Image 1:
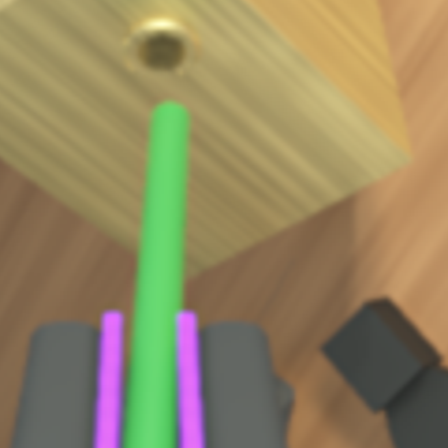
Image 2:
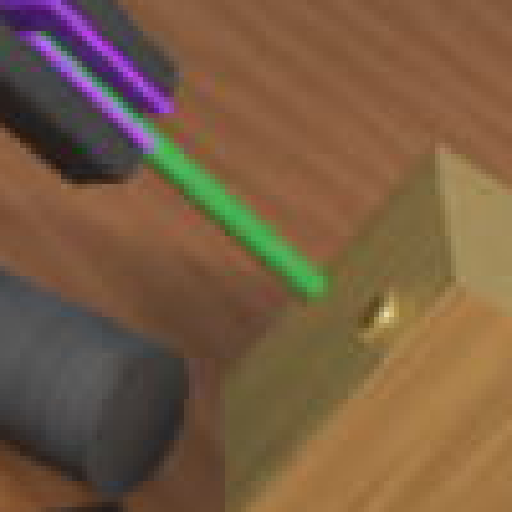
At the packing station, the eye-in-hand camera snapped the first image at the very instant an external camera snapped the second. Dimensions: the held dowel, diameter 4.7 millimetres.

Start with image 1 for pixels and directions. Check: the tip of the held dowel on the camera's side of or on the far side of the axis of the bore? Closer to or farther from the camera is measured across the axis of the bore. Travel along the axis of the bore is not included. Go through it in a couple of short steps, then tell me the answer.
Image 1: leading end at [170, 119], bore at [161, 53]
Image 2: leading end at [313, 289], bore at [370, 311]
Let g be the gap along the axis, d the offset away from image 1's camera, and s the offset to the right in image 1
s ≈ 0.8 mm
In image 1 it looks 8.0 mm out along the axis: 0.67 g + 0.74 d = 8.0
In image 2 it looks 9.1 mm out along the axis: 0.93 g + 0.33 d - 0.16 s = 9.1
Solving: g = 9.0 mm, d = 2.7 mm
Answer: Far side

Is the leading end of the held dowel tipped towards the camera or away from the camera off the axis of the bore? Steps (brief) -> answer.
If it were straight, the held dowel would be seen about 45° from end-on
It's seen about 34° from end-on
Its tail end leans 45 - 34 = 11° towards the camera, so its leading end points away from the camera
Answer: Away

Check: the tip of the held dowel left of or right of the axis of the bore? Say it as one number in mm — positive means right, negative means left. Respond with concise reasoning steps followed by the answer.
Leading end at [170, 119], bore at [161, 53]
Gap along the axis ≈ 9.0 mm
Pushed straight in, it lands at [168, 67]
Its miss has a component of 6.3 px right
Scale that way ≈ 8.02 px/mm
Offset = 6.3 / 8.02 = 0.8 mm
Answer: 0.8

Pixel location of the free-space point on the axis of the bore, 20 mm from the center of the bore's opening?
[165, 172]

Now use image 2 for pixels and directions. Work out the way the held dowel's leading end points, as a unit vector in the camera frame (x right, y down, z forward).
[0.71, 0.61, 0.35]

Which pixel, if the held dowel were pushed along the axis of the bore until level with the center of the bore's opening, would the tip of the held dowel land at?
[360, 319]

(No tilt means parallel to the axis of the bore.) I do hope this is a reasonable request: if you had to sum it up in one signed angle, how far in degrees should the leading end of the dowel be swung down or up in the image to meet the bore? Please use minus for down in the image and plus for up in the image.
+8°

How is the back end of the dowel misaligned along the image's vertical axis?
Tilted up
